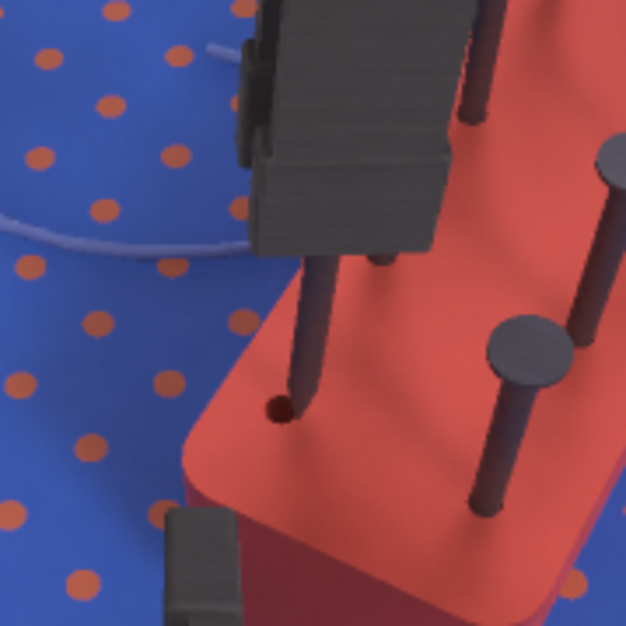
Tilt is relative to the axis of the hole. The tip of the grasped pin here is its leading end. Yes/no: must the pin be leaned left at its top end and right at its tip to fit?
yes
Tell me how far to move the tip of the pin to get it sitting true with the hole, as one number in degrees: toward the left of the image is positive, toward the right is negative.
-4°
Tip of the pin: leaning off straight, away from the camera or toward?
Toward
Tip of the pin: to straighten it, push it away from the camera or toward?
Away
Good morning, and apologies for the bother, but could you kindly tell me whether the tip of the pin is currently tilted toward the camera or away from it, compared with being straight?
Toward
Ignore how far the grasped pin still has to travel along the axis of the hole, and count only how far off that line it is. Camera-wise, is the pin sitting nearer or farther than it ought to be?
nearer
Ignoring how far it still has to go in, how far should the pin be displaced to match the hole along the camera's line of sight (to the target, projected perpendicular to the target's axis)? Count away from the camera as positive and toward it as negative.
+2 mm
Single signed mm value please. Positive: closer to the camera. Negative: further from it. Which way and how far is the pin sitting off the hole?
2
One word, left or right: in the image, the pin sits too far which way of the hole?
right
